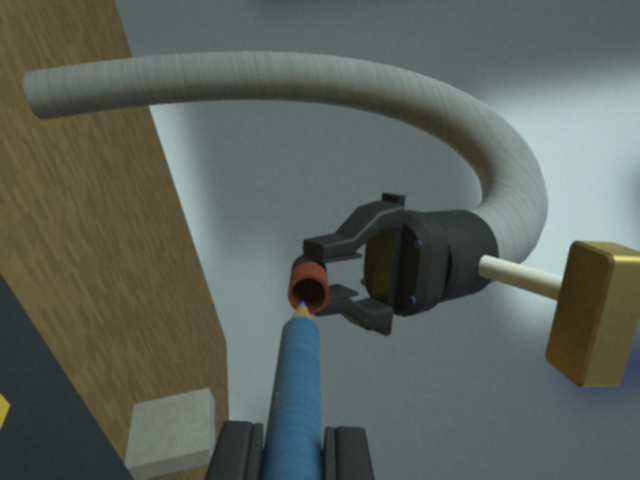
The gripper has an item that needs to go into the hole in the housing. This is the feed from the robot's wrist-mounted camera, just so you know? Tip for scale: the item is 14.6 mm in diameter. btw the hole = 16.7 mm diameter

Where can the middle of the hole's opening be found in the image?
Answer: (308, 294)
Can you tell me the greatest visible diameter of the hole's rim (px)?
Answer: 35
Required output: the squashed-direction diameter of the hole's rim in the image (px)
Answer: 33
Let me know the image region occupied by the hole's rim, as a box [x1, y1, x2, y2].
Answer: [291, 278, 325, 311]
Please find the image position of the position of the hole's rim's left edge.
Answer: (291, 293)
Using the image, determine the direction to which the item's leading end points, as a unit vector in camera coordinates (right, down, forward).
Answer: [-0.01, -0.23, 0.97]
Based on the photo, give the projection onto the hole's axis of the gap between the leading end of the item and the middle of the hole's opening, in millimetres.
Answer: 10
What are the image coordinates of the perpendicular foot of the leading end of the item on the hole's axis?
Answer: (308, 301)
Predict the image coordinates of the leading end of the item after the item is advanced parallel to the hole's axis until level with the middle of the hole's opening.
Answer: (302, 295)
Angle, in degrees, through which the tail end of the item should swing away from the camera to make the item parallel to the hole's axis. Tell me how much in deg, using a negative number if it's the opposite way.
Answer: -1
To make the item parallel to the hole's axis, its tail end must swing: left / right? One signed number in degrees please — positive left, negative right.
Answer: 0
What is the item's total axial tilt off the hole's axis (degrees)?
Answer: 1
